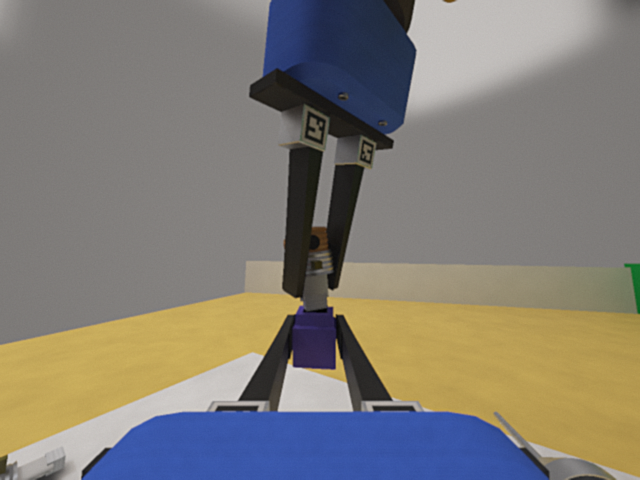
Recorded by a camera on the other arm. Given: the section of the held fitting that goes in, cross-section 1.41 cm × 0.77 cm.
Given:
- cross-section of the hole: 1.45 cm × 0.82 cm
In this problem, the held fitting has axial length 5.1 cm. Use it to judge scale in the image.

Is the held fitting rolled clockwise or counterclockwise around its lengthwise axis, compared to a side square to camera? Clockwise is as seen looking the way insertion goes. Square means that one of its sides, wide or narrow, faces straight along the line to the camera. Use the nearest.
counterclockwise
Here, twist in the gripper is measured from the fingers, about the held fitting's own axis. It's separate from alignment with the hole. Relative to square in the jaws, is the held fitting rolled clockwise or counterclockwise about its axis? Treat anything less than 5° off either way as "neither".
clockwise
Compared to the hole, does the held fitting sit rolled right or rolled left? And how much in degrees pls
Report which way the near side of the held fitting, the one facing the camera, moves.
right, 21.1°
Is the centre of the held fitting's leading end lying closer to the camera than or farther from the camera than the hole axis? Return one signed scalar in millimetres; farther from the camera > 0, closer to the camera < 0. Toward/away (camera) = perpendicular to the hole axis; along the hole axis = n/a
2
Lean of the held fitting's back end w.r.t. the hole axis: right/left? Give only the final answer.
left
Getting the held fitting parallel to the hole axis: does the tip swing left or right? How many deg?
left, 5.3°
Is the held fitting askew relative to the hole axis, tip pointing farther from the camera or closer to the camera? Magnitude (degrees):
closer, 1.4°
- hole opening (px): (315, 310)
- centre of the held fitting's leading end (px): (315, 307)
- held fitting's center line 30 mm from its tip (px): (311, 260)
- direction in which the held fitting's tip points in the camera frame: [0.09, 1.00, -0.01]
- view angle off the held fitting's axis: 73.0°
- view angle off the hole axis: 71.0°
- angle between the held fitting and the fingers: 16.0°
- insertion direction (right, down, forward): [0.00, 1.00, 0.01]
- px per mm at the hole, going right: 1.6
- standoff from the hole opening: 1 mm
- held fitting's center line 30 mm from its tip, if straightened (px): (315, 260)
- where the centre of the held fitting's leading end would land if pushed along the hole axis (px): (315, 309)
